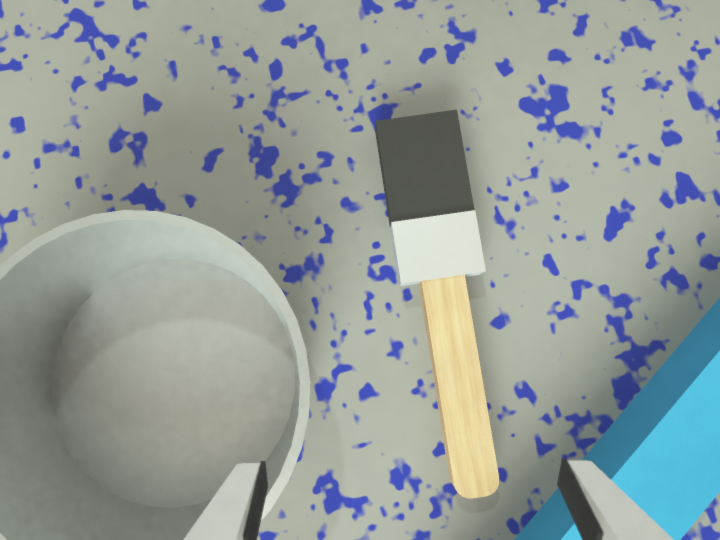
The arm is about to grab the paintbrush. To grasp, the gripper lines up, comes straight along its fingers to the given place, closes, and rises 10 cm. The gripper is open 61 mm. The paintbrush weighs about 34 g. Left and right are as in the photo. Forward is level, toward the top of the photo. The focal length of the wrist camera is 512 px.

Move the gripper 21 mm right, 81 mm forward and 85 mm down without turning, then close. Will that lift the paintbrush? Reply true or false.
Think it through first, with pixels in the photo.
Open fingertips: (365, 199) and (520, 197)
Their height above the table: 26 mm
Way in: clear.
Between the pads: nothing. They close 14 mm short of it.
Answer: false

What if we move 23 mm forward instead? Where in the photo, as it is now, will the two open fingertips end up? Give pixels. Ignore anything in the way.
(269, 363) and (554, 360)

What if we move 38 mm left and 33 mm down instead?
(150, 439) and (372, 438)

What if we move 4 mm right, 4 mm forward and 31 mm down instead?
(303, 426) and (528, 424)

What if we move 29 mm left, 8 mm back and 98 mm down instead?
(239, 426) and (393, 425)
